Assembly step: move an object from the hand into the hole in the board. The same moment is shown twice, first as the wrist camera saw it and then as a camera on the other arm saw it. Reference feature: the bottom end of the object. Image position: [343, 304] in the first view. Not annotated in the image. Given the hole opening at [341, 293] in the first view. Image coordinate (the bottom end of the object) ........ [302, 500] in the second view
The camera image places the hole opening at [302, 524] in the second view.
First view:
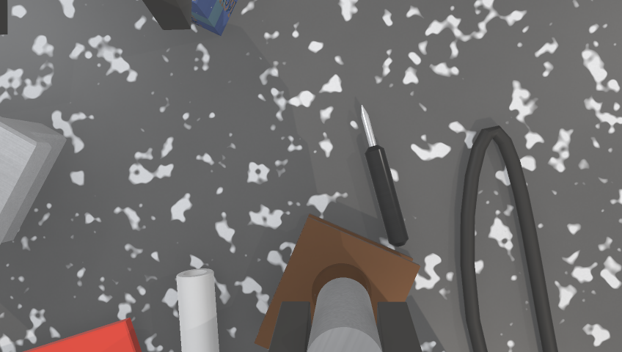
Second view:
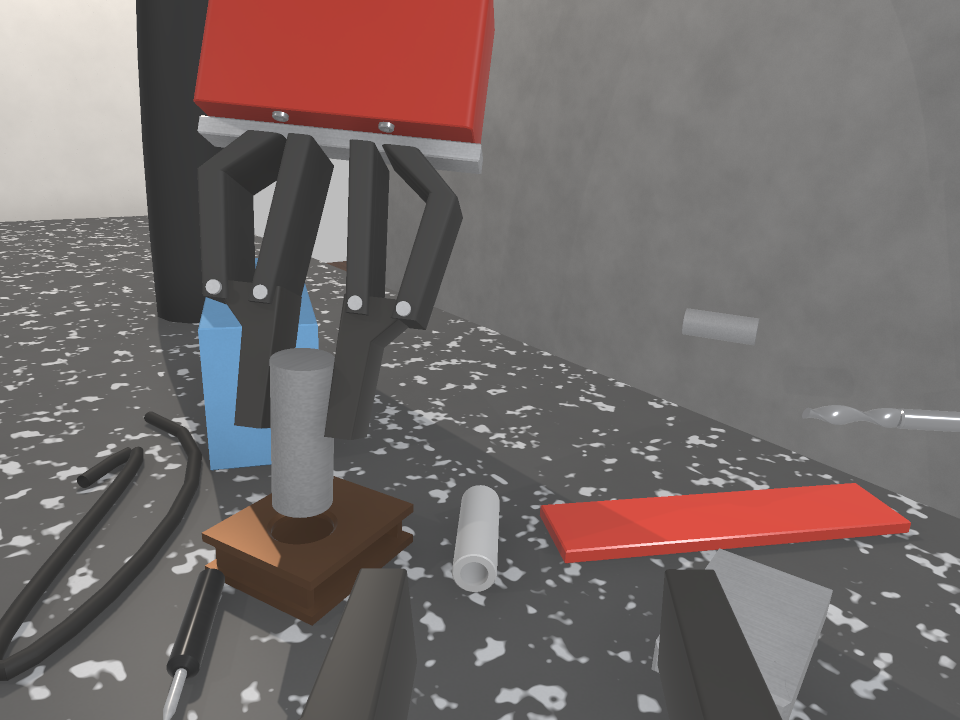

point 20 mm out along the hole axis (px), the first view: [344, 310]
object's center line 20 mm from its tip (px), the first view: [343, 323]
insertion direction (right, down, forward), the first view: [0.02, -0.02, 1.00]
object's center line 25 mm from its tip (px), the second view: [302, 434]
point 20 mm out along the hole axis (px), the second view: [300, 471]
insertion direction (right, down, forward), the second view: [-0.04, 0.94, 0.33]
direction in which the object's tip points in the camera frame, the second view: [-0.09, 0.93, 0.35]
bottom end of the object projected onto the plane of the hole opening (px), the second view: [303, 521]
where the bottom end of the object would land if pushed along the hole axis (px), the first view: [342, 297]
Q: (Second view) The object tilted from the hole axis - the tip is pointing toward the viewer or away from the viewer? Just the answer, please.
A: away
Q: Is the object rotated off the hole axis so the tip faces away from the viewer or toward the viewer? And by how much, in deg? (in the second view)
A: 2° away
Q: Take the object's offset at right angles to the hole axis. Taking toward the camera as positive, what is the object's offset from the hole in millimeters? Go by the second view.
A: -1.8 mm
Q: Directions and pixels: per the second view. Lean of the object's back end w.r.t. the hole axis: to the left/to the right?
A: right
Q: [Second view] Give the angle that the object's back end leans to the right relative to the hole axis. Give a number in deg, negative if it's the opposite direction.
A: +2
